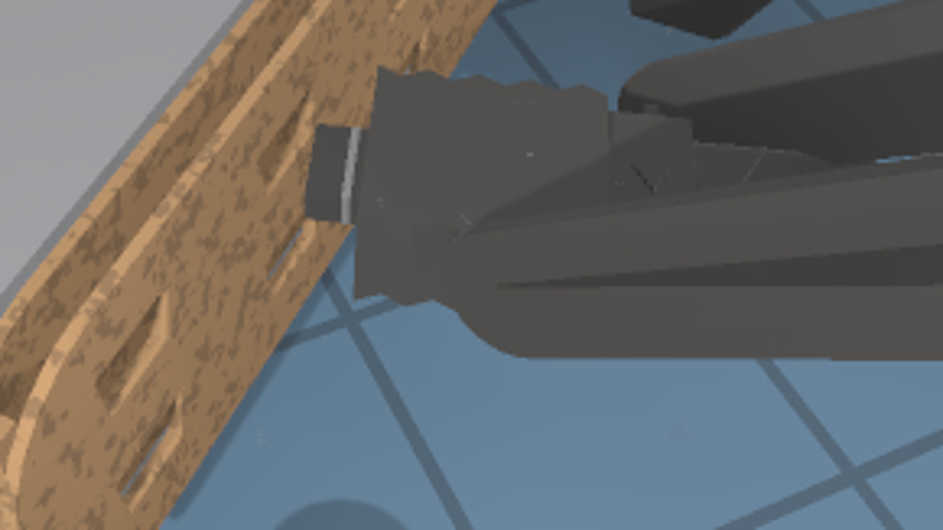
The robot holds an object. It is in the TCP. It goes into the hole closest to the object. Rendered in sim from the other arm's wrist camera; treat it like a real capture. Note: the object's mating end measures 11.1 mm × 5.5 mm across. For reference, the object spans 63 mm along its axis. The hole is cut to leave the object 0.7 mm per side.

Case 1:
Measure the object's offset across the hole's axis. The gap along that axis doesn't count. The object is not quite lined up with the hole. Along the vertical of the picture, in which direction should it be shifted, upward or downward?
Upward
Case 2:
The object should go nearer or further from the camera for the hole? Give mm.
Further, 1.8 mm.
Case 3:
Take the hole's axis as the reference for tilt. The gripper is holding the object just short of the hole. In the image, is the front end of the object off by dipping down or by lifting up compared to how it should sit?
down
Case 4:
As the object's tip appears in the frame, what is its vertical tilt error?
Tip tilted down
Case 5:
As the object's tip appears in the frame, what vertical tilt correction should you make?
Tip tilted up
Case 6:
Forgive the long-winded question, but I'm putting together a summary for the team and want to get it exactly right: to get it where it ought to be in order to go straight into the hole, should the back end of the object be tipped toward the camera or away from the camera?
Toward
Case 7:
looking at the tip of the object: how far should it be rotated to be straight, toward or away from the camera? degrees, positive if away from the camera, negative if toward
+14°
